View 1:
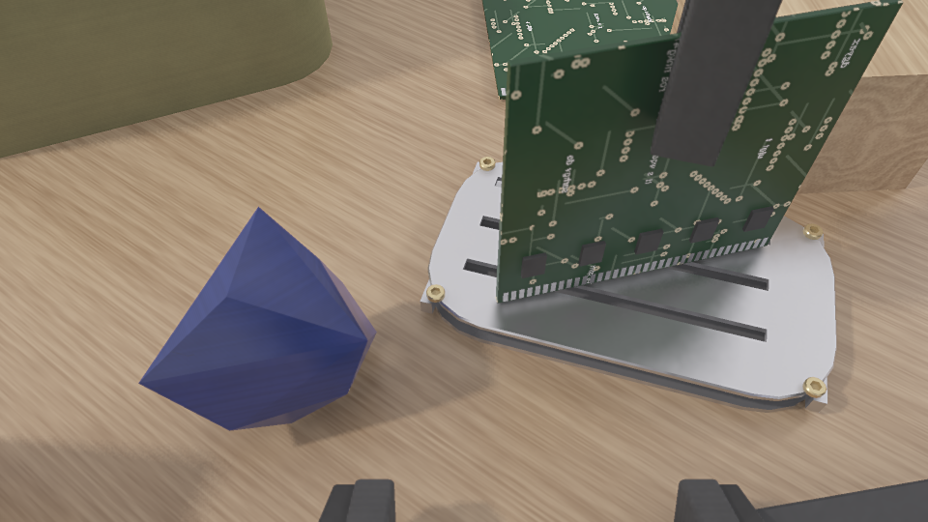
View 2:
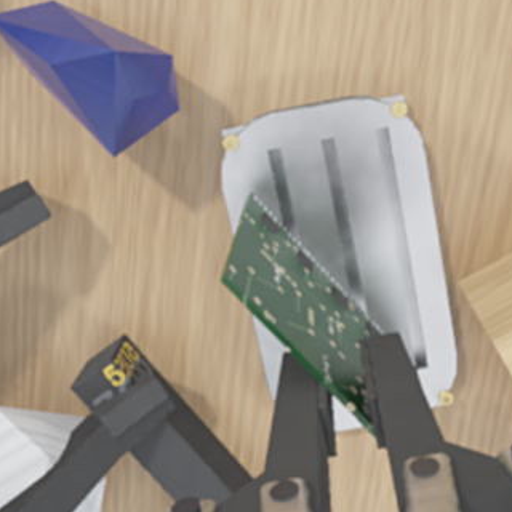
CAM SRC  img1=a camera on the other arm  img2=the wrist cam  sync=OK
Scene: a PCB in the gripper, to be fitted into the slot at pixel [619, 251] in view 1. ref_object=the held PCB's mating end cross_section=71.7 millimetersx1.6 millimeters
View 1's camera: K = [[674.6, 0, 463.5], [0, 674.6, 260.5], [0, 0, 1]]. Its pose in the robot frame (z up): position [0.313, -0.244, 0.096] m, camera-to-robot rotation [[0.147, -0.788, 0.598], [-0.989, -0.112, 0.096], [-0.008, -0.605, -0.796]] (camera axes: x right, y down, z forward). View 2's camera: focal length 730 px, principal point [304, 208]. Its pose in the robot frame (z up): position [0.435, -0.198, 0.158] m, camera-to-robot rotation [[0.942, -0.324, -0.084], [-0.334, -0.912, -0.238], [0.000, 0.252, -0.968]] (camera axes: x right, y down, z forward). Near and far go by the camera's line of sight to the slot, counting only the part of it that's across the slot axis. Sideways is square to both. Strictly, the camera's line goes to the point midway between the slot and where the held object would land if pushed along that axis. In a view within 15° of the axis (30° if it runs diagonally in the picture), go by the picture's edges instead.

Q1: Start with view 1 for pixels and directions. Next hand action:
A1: Turn the PCB 31 degrees clockwise, as seen from its back end. Shift the PCB 5.1 mm left and 5.5 mm farther from the camera. Then guide it straight in.

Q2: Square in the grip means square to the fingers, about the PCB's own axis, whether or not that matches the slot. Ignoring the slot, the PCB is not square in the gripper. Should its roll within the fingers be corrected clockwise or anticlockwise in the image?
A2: Clockwise

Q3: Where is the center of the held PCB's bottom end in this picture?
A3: [634, 271]

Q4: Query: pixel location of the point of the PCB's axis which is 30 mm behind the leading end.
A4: [661, 188]

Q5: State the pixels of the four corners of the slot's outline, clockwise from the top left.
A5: [483, 215], [769, 279], [768, 291], [479, 225]

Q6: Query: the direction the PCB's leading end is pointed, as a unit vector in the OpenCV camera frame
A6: [0.01, 0.61, 0.80]

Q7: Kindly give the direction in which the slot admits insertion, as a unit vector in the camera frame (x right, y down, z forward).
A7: [0.01, 0.61, 0.80]

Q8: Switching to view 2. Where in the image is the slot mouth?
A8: [351, 263]

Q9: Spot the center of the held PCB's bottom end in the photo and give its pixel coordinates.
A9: [334, 283]

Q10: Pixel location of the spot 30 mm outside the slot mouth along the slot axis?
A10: [358, 303]

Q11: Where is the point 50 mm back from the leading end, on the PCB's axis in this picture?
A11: [343, 362]

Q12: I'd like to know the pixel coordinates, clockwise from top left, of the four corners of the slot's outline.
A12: [320, 139], [334, 137], [379, 377], [366, 379]

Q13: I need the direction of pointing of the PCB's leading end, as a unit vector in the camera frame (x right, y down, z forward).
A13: [0.00, -0.25, 0.97]

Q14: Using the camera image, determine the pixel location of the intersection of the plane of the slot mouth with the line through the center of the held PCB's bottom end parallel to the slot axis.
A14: [334, 282]

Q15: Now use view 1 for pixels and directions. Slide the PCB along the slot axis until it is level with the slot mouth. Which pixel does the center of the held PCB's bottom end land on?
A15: [634, 273]
